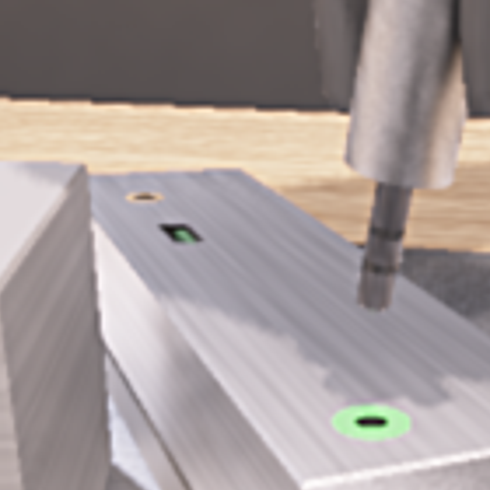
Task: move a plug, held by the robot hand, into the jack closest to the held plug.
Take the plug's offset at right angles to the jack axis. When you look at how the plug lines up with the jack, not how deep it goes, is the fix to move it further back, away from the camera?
Yes
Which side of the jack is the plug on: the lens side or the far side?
the lens side
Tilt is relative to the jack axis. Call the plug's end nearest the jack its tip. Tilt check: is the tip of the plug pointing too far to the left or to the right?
left
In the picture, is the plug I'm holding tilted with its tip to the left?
Yes
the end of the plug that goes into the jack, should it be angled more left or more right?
right
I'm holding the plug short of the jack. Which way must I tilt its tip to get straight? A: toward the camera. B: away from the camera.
A
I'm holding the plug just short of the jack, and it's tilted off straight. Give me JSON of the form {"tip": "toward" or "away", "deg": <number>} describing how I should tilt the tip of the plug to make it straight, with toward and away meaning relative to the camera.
{"tip": "toward", "deg": 6}
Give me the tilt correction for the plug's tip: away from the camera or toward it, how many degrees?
Toward the camera, 6°
